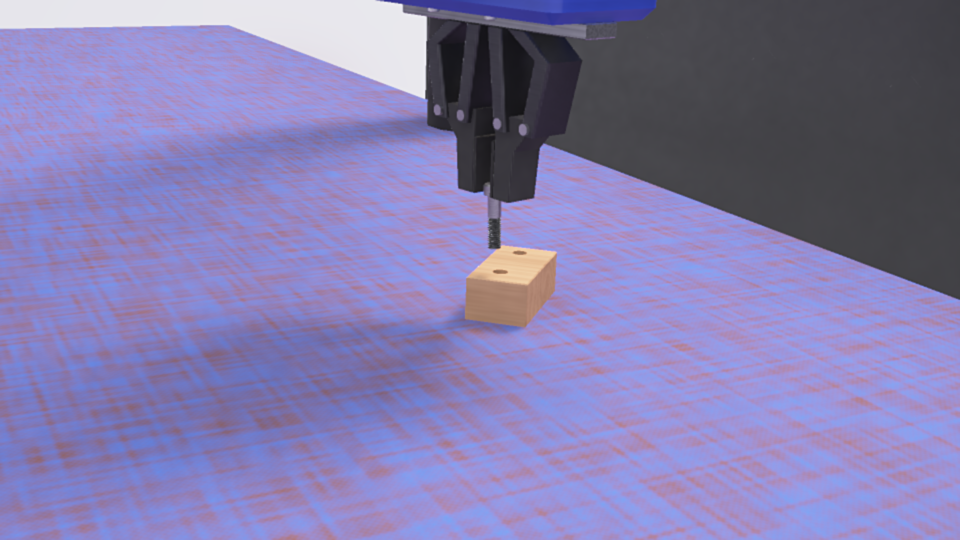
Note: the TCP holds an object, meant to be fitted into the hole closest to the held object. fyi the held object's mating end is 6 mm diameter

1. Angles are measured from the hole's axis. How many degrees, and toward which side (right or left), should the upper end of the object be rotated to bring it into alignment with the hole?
2° to the right
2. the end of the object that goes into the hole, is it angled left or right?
right
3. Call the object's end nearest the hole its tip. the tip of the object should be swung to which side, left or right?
left
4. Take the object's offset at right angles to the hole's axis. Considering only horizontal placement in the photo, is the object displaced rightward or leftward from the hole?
It's displaced leftward.
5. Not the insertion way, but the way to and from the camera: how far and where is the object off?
3 mm too close to the camera
